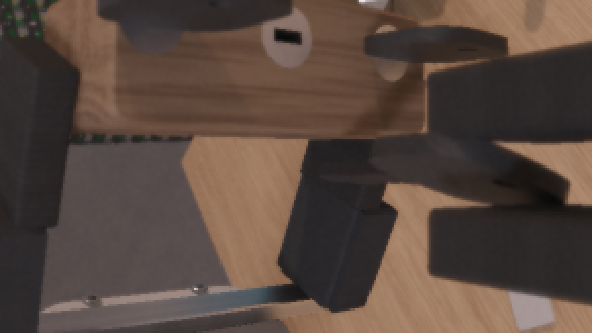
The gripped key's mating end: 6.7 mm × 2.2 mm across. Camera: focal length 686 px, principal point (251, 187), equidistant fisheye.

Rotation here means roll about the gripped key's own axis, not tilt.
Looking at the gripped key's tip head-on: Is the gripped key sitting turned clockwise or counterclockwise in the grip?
counterclockwise

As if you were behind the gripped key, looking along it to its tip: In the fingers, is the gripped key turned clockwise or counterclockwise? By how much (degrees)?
17° clockwise

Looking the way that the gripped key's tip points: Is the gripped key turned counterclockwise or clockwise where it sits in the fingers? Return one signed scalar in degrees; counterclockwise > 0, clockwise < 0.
-17

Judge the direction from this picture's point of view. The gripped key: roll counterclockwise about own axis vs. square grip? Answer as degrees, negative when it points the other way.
-17
